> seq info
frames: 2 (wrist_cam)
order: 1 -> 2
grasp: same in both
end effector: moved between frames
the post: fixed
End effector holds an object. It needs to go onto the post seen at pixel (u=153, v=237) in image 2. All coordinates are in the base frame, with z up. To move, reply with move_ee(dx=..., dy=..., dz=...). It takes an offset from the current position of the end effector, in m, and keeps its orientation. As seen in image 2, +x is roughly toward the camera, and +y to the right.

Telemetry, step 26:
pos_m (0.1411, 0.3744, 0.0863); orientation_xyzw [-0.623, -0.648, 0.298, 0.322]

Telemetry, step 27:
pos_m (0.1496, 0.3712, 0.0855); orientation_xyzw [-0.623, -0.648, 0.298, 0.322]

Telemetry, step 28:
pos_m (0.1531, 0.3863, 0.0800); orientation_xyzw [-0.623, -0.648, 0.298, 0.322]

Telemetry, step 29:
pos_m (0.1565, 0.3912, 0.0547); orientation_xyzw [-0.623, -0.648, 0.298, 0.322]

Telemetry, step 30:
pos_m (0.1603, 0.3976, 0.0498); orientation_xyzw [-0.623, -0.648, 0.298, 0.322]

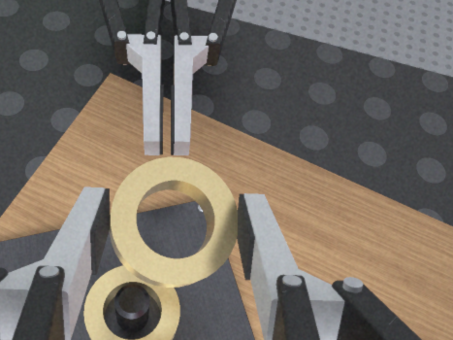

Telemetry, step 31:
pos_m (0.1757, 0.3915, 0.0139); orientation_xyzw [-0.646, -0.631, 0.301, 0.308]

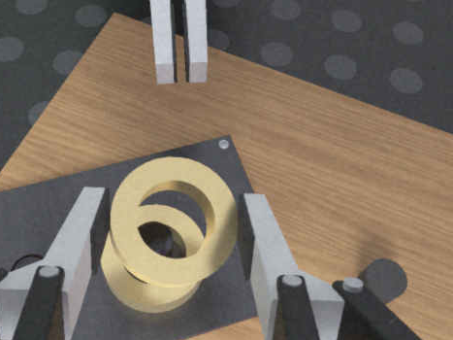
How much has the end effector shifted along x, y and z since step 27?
(0.0261, 0.0203, -0.0716)
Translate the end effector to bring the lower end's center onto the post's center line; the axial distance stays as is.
move_ee(dx=-0.0005, dy=-0.0067, dz=0.0000)
